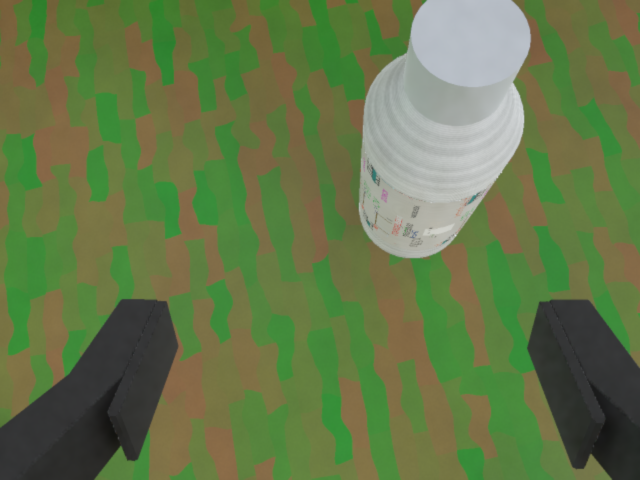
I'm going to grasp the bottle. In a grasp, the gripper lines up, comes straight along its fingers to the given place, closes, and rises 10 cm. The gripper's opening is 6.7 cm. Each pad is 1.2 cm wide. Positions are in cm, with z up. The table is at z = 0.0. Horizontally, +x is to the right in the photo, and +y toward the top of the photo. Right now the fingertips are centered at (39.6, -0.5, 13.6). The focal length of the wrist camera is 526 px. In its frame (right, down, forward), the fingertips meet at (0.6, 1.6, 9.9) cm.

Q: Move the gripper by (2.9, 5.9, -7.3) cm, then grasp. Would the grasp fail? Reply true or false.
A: false

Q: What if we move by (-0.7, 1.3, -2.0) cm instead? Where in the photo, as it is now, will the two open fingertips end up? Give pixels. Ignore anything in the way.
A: (174, 279) and (463, 279)

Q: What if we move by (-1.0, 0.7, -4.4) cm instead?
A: (190, 315) and (434, 316)

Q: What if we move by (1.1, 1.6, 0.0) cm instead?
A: (235, 241) and (583, 239)

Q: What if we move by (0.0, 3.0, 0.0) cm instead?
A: (184, 178) and (516, 174)

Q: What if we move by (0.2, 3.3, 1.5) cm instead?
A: (170, 128) and (551, 122)
